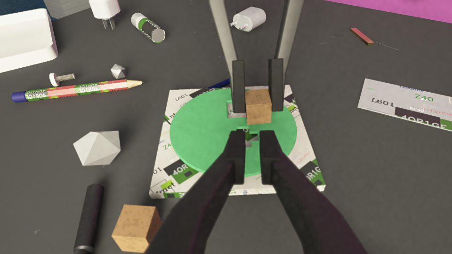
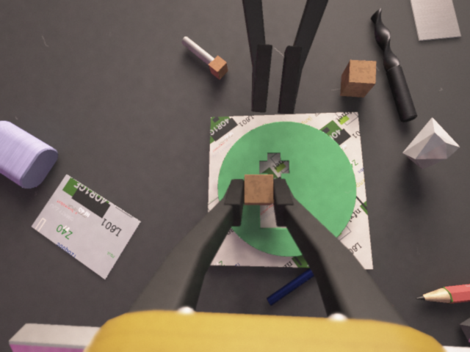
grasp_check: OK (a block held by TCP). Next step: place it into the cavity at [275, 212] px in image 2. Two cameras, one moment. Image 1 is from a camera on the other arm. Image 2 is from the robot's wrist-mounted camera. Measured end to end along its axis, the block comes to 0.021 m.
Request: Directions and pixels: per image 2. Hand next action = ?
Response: Swing the block's rear end 4° left, pivoting on its leading end. Shift the block 13.6 mm right and 15.4 mm down in the image. Then guide it straight in.
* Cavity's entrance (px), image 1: (240, 108)
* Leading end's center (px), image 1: (257, 116)
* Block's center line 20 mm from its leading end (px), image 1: (257, 97)
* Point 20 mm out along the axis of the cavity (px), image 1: (240, 90)
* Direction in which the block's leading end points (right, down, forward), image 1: [0.09, 0.72, 0.68]
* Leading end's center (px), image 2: (257, 192)
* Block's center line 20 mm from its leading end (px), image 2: (258, 188)
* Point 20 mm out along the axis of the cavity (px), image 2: (277, 211)
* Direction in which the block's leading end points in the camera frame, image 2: [0.03, 0.19, 0.98]
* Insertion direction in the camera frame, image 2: [0.10, 0.19, 0.98]
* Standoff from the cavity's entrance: 3.0 mm
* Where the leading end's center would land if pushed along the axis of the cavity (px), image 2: (257, 192)
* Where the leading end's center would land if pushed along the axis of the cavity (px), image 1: (257, 118)
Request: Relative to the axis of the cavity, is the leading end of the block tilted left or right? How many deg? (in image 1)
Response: Right, 4°
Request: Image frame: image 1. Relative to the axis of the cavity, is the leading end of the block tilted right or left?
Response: Right
